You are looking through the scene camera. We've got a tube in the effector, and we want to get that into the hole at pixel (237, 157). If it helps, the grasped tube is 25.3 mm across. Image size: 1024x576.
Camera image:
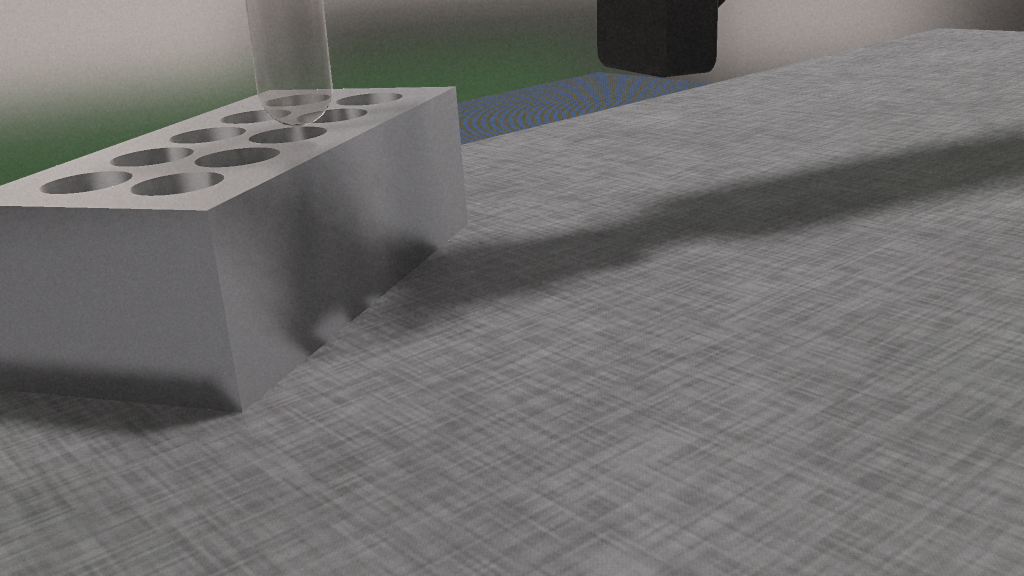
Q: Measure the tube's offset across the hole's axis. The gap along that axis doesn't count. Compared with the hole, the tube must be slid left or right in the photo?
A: Left

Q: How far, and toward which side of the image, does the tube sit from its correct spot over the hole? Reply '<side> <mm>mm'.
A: right 22.1mm

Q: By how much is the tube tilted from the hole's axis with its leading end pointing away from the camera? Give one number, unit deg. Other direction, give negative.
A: -0.6

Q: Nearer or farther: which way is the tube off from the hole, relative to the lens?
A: Farther

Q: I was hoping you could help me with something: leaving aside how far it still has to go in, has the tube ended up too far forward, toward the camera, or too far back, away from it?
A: back

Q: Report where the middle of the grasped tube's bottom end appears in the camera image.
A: [299, 125]

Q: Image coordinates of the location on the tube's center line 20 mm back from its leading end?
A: [292, 66]

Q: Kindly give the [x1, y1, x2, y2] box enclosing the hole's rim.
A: [194, 147, 279, 167]

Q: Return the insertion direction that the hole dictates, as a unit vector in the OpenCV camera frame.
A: [0.07, 0.94, 0.34]

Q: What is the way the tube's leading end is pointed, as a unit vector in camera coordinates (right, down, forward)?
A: [0.06, 0.94, 0.33]

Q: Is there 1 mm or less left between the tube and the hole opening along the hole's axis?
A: no

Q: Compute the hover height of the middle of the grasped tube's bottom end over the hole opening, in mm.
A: 7.4

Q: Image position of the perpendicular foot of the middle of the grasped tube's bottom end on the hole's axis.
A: [233, 135]

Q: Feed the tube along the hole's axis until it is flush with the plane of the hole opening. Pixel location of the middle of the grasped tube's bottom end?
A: [302, 146]

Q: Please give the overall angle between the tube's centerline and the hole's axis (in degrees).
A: 1.3
